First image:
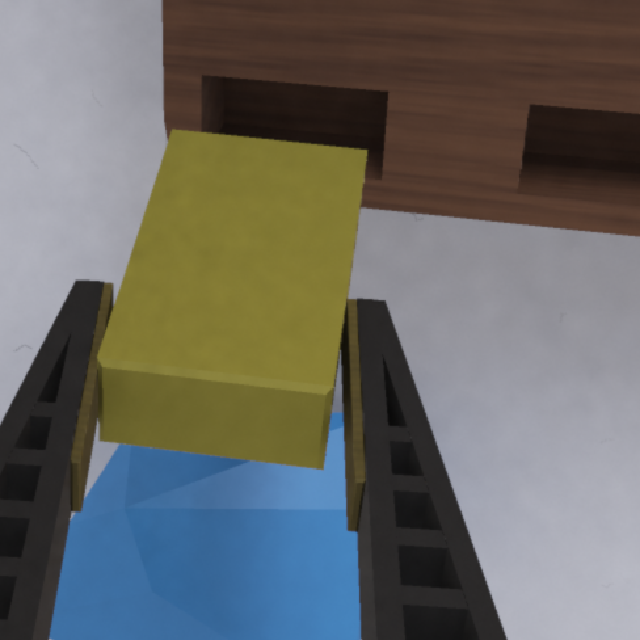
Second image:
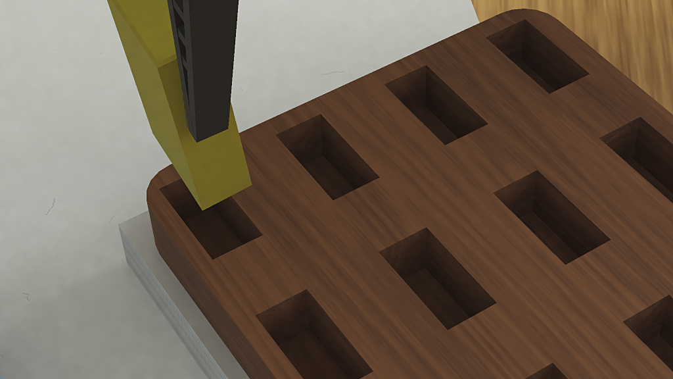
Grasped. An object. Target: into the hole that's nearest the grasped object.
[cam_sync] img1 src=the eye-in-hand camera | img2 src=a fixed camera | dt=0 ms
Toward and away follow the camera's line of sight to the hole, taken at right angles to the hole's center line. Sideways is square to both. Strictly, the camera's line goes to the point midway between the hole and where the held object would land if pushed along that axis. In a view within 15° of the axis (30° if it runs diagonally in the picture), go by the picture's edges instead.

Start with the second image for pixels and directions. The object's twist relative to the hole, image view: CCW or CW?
CW

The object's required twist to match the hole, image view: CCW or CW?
CCW

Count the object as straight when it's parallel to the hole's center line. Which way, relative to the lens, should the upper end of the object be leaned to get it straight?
Away from the lens

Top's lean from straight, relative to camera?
7° toward the camera.

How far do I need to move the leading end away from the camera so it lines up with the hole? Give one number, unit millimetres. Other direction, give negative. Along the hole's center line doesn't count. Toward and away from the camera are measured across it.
-0.2

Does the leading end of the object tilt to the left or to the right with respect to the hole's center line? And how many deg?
right, 5 degrees

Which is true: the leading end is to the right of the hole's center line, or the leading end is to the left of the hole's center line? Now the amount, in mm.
left, 0.1 mm
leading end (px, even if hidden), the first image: [267, 177]
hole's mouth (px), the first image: [292, 127]
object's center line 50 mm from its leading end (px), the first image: [218, 388]
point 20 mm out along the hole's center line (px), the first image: [267, 179]
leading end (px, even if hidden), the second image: [201, 160]
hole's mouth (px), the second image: [209, 211]
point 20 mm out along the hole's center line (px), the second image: [202, 158]
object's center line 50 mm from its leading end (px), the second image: [162, 28]
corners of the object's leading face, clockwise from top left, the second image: [157, 135], [199, 114], [248, 186], [204, 208]
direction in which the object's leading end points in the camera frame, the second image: [0.10, 0.57, 0.81]
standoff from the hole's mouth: 19.3 mm
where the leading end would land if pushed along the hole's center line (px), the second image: [209, 211]
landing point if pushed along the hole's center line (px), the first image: [290, 127]
